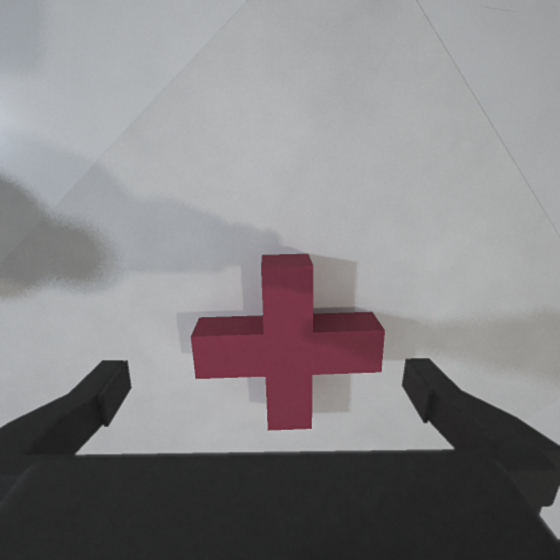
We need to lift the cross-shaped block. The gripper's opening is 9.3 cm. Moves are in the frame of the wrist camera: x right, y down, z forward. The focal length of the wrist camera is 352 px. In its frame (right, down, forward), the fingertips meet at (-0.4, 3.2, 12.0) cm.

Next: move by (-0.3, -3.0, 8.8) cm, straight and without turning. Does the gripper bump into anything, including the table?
Yes.

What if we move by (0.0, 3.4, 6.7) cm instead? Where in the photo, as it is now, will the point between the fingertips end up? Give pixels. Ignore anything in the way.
(272, 402)

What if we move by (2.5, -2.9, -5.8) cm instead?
(396, 293)

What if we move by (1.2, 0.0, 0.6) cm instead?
(302, 368)

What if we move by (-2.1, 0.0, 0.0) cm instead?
(207, 372)
